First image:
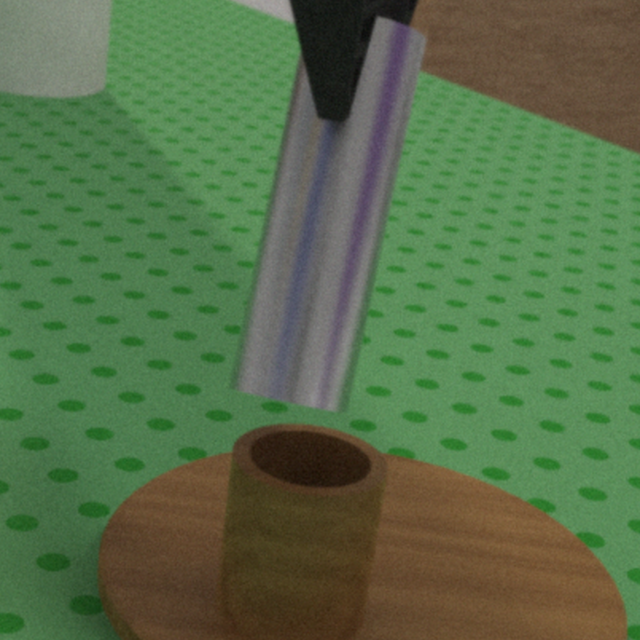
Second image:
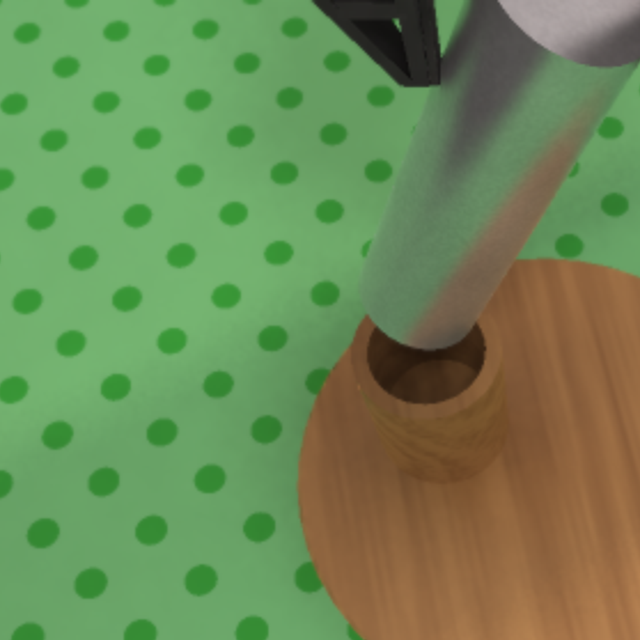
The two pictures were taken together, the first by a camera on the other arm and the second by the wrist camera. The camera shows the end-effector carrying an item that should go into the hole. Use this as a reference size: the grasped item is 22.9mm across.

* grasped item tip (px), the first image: [288, 400]
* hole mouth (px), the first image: [310, 458]
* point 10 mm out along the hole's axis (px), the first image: [316, 410]
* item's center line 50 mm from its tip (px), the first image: [343, 139]
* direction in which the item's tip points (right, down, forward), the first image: [-0.21, 0.98, -0.01]
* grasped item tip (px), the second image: [419, 294]
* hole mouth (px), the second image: [426, 350]
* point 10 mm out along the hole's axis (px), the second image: [419, 323]
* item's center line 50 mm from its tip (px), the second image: [512, 109]
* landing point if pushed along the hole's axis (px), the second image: [426, 325]
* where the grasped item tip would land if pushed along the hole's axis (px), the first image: [281, 451]

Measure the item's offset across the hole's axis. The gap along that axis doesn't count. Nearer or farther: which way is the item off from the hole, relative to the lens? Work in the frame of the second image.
Farther

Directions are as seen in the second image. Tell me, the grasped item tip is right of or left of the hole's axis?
right

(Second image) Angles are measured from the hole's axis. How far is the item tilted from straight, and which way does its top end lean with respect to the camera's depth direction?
6 degrees, top end toward the camera

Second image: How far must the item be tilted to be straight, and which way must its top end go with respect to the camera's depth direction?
6 degrees, top end away from the camera
